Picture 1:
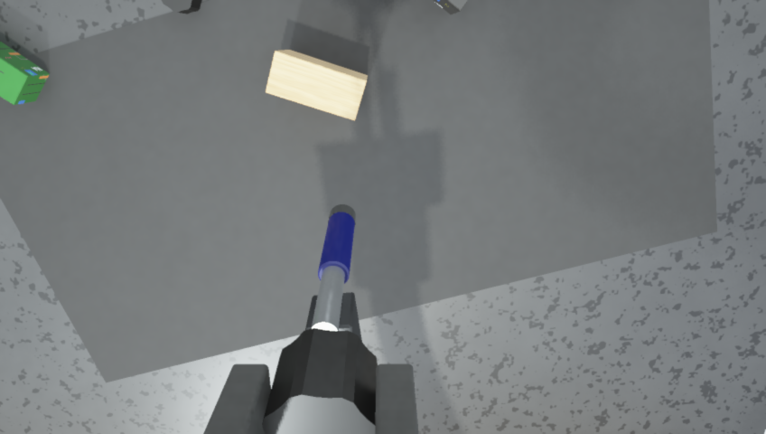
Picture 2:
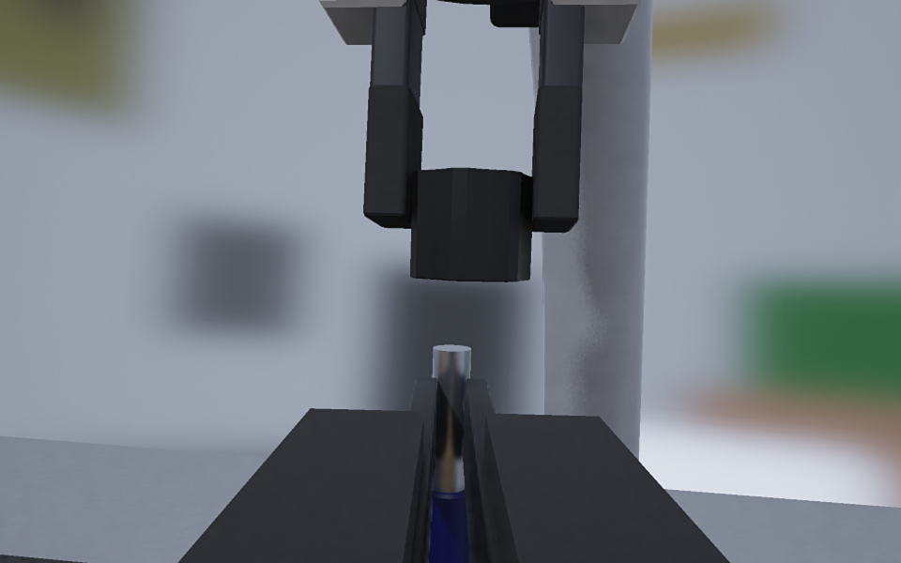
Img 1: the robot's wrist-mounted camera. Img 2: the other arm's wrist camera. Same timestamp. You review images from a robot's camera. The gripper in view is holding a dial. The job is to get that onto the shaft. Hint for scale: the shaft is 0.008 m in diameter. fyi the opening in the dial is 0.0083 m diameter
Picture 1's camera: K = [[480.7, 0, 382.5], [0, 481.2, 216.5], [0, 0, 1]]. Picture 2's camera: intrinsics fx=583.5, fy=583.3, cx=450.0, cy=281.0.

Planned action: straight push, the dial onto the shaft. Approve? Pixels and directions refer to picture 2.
Not yet. Move the dial 3.0 mm left and 2.1 mm to the near side. Then guide it straight on.

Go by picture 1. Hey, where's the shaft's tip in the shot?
(324, 333)

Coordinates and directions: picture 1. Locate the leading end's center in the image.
(328, 364)

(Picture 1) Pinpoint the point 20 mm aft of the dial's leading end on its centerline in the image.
(319, 428)

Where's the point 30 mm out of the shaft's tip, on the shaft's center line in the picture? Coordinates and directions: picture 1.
(310, 418)

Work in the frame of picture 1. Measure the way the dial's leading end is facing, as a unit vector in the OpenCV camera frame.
[0.00, -0.47, 0.88]

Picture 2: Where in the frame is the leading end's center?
(468, 278)

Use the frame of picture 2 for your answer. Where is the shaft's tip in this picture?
(452, 348)

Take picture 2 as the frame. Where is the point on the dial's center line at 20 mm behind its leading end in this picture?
(471, 183)

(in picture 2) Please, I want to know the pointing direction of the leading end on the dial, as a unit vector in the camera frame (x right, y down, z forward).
[-0.03, 1.00, 0.06]

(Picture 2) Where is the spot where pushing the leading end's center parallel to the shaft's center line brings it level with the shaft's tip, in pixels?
(466, 346)

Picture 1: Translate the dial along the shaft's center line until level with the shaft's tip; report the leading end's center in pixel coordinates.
(333, 326)
